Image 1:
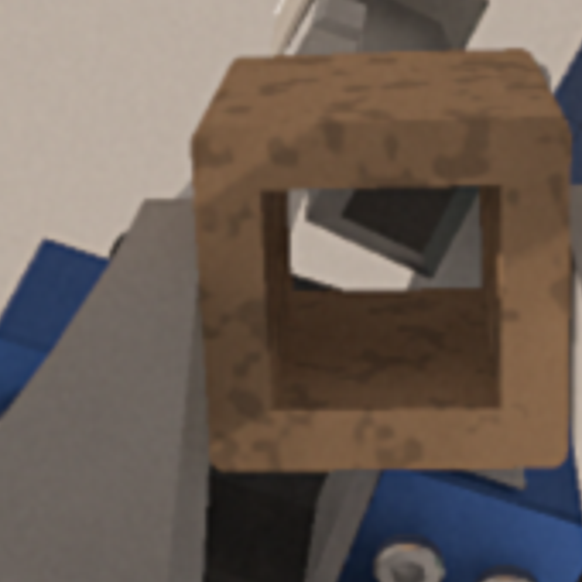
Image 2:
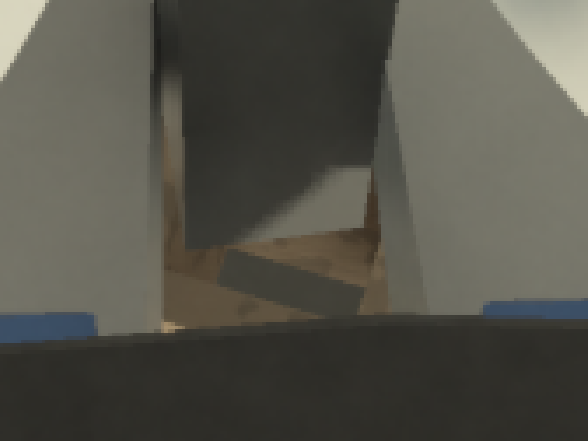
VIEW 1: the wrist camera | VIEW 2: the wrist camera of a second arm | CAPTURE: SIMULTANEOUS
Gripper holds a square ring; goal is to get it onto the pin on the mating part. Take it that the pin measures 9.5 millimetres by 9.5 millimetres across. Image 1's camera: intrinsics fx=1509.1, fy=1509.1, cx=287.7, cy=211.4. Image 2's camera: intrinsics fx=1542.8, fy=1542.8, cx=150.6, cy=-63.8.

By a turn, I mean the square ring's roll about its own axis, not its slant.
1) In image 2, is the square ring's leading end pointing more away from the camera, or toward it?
toward
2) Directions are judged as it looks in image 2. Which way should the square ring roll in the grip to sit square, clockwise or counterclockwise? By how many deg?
0°
